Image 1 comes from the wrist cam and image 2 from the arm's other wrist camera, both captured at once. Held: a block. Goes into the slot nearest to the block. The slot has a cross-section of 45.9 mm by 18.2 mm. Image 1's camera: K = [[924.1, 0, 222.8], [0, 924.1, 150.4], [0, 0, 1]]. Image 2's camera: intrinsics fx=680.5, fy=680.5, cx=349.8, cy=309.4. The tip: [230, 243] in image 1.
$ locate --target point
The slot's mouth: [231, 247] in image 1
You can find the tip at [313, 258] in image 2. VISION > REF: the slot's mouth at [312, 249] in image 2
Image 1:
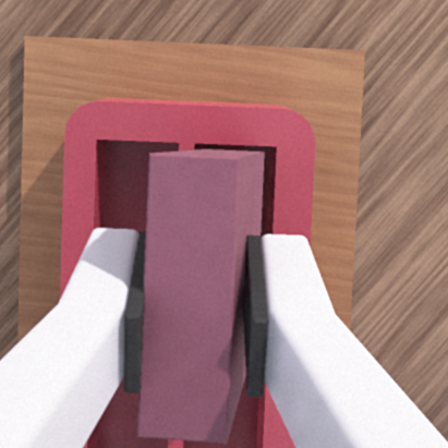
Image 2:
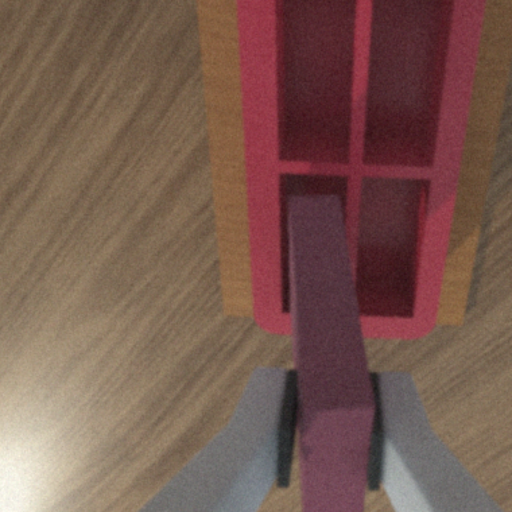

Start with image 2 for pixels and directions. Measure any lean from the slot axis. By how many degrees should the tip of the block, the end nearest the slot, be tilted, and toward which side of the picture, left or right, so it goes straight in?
7° to the right

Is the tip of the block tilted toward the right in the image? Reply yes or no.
no

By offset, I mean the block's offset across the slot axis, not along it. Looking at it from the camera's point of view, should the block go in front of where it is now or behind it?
front

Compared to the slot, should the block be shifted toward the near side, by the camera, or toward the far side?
Toward the near side, 1 mm.

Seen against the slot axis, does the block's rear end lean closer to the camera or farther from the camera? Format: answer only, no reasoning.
farther

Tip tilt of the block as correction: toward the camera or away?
As correction, the tip should be tilted 3° away from the camera.

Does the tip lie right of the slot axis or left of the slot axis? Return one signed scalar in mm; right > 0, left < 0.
0
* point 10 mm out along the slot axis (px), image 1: [232, 256]
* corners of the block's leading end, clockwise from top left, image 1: [205, 149], [264, 151], [256, 337], [197, 333]
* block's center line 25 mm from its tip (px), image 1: [219, 257]
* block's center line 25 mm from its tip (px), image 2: [319, 318]
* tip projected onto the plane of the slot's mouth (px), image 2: [313, 253]
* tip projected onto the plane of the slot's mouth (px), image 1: [230, 241]

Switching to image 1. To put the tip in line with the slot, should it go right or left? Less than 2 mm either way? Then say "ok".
ok

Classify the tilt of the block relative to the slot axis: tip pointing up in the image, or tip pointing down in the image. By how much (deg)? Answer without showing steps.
4° down

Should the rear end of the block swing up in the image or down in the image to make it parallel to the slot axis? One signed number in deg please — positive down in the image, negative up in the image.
+4
